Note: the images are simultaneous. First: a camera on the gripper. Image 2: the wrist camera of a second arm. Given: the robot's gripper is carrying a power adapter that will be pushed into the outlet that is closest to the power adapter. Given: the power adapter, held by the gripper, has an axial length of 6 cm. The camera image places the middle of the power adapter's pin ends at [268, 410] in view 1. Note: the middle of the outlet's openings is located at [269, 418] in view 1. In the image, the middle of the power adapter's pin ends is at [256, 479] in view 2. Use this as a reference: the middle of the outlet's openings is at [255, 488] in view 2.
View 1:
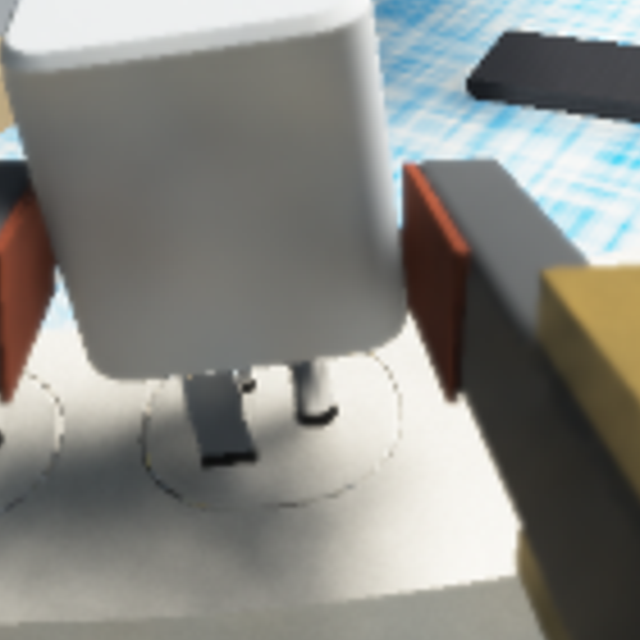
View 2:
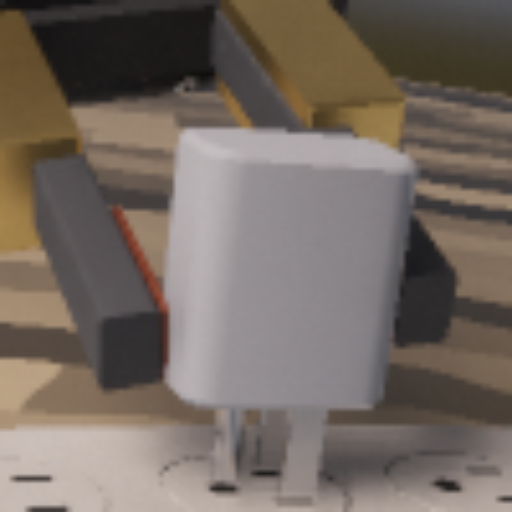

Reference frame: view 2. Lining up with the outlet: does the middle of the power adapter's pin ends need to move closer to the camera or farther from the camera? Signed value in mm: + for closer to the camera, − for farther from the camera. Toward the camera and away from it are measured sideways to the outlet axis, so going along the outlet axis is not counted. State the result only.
0.0

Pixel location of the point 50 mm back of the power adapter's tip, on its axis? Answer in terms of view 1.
[196, 70]

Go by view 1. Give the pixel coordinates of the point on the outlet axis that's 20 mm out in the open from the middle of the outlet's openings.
[245, 302]

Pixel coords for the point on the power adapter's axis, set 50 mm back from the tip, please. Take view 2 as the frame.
[292, 199]

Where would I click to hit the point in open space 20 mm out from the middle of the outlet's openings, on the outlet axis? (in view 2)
[269, 380]

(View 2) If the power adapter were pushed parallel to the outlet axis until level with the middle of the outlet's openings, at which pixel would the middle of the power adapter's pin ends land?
[255, 488]

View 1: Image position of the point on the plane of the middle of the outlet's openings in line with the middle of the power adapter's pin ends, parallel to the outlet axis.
[269, 418]
